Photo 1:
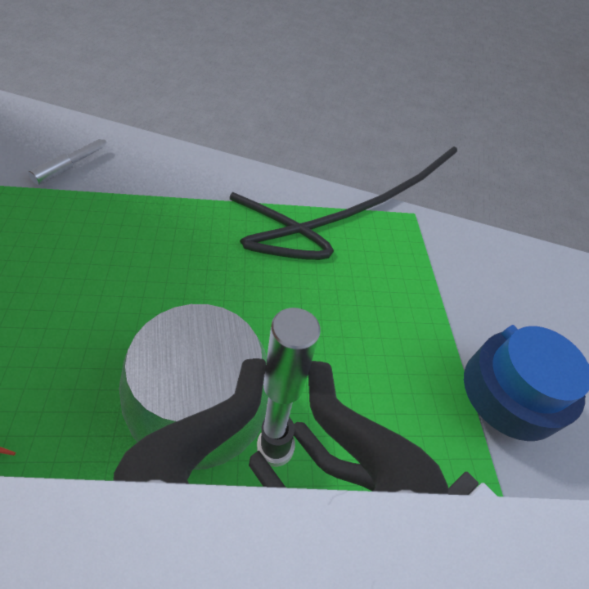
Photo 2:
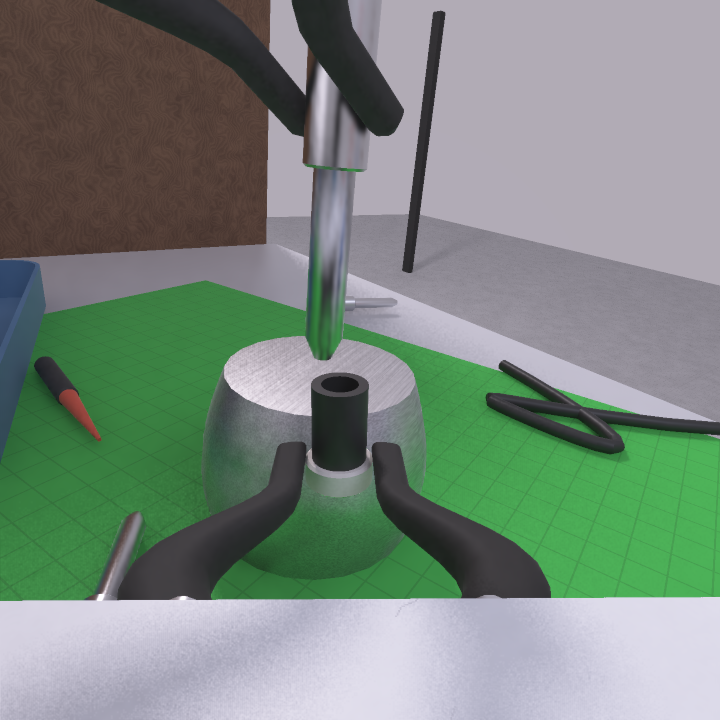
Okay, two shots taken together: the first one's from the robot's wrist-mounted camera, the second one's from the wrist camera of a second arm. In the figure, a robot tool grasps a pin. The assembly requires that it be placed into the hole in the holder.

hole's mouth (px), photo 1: (278, 428)
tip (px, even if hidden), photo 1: (273, 432)
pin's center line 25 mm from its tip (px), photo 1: (280, 402)
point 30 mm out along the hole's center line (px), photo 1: (281, 396)
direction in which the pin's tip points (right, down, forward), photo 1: [-0.12, 0.62, 0.78]
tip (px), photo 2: (322, 357)
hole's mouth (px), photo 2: (340, 384)
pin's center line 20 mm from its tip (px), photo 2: (328, 259)
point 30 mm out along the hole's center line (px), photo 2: (341, 240)
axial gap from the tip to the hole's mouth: 7 mm
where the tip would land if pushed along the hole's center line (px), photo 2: (322, 387)
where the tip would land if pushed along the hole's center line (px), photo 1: (273, 438)

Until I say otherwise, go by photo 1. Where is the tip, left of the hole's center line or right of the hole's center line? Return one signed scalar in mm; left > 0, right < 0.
+1

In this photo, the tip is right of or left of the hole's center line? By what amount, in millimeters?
1 mm left

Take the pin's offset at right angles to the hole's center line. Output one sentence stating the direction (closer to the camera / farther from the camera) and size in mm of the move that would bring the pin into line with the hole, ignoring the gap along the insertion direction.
Move it 4 mm farther from the camera.

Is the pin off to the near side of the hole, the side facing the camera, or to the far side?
near

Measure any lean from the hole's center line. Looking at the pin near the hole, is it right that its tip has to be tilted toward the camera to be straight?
No

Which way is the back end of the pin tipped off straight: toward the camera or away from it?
The back end is tipped away from the camera.

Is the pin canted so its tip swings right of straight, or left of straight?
Left

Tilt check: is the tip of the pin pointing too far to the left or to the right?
left

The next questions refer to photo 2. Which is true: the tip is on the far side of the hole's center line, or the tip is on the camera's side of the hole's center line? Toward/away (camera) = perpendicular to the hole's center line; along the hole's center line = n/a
camera's side

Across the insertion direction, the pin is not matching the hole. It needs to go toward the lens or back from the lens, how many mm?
Back from the lens, 2 mm.
